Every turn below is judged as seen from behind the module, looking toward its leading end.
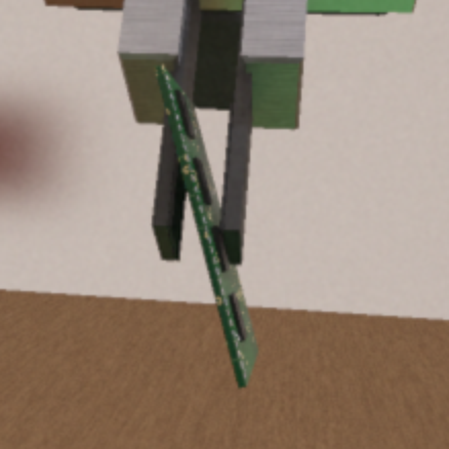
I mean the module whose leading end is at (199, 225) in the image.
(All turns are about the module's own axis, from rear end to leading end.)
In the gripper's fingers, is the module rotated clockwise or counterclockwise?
clockwise

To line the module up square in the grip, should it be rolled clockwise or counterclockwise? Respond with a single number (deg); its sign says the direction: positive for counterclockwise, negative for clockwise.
18
